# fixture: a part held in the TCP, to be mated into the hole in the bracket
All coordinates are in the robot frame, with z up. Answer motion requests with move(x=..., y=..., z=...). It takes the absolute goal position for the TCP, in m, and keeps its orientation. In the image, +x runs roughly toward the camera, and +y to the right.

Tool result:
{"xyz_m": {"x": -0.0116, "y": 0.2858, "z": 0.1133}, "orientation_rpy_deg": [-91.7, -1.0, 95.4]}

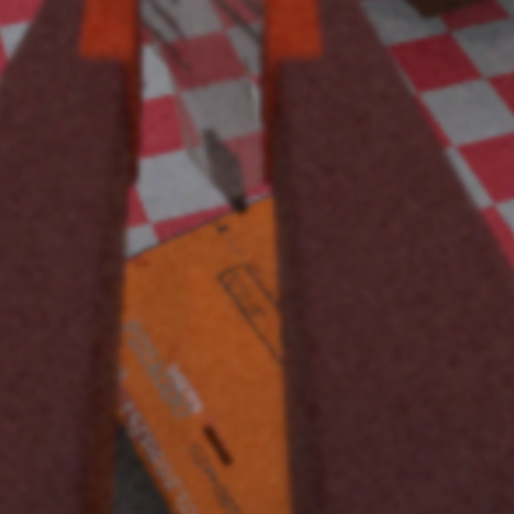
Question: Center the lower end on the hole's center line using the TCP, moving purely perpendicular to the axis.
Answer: move(x=-0.0116, y=0.2858, z=0.1133)

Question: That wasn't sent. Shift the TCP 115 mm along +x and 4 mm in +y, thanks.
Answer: move(x=0.1034, y=0.2898, z=0.1133)

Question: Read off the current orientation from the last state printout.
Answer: [-91.7, -1.0, 95.4]
